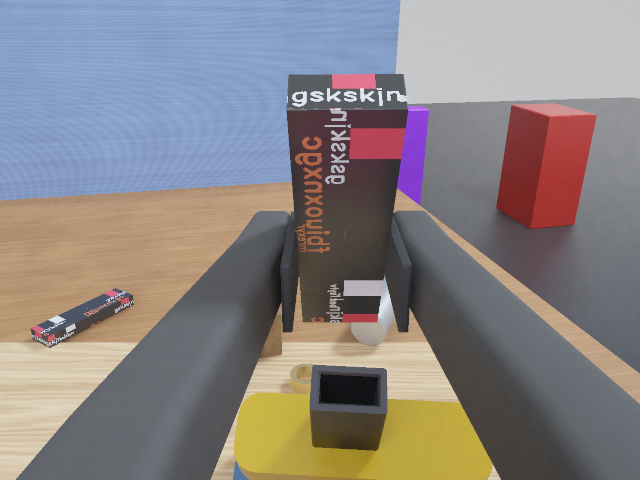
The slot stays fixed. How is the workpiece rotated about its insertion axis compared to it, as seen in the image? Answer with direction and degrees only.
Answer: counterclockwise 3.2 degrees
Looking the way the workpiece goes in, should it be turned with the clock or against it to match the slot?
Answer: With it
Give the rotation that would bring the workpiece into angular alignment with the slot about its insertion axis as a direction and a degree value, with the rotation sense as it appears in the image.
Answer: clockwise 3.2 deg
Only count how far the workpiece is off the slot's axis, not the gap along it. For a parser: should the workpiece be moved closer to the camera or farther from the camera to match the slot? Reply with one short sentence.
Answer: It should be moved farther from the camera.
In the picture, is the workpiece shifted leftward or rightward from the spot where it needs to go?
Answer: It's shifted leftward.
